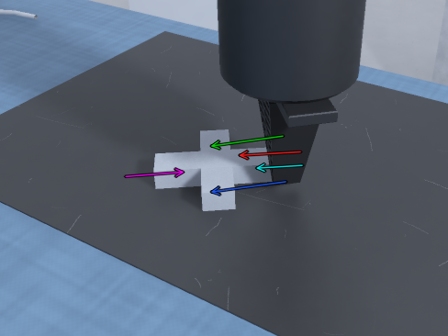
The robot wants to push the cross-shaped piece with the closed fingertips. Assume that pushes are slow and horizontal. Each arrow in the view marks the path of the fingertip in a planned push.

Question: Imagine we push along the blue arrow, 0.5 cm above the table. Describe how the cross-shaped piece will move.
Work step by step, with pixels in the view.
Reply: The push goes from (286, 181) to (212, 191).
In the view, it goes mostly left.
The center of mass is at (216, 167).
The push's line passes below the center of mass.
Pushing left, below the center of mass, turns it clockwise.
Answer: It slides, and turns clockwise by about 25° (seen from above).
